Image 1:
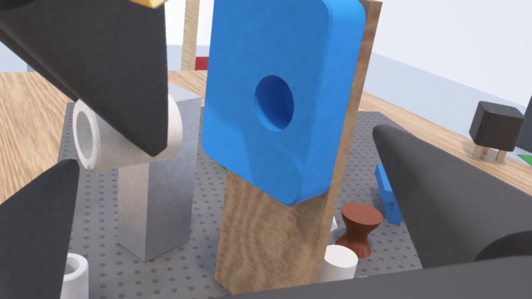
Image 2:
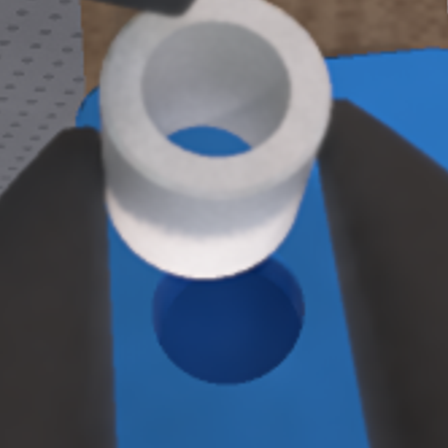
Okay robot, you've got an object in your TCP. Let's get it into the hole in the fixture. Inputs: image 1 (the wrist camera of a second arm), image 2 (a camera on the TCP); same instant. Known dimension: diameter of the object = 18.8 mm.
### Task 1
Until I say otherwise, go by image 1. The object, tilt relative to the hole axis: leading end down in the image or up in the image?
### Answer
Down

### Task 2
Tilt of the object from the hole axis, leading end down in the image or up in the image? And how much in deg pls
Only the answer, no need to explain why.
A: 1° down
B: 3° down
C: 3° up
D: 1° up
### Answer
B

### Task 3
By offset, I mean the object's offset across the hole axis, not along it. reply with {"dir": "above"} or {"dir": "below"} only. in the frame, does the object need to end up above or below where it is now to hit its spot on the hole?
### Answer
{"dir": "above"}

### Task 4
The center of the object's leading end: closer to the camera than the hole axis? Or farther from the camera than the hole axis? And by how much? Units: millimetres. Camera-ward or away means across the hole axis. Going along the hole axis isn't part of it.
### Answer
0.5 mm closer

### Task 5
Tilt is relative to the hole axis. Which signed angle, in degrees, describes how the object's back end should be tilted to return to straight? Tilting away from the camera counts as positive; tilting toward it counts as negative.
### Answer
-5°

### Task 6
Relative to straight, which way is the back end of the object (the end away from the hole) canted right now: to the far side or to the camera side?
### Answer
Far side
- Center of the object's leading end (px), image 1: (165, 125)
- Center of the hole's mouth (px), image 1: (273, 103)
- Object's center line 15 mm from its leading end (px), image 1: (113, 131)
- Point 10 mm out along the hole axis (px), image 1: (251, 106)
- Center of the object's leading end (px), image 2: (203, 183)
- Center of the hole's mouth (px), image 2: (228, 308)
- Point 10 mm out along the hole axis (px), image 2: (225, 287)
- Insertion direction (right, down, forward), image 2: [-0.03, 0.38, 0.92]
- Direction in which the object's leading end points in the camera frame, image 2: [-0.13, 0.38, 0.92]
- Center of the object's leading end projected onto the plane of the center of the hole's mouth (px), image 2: (219, 301)
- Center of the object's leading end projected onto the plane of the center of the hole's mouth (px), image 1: (274, 107)
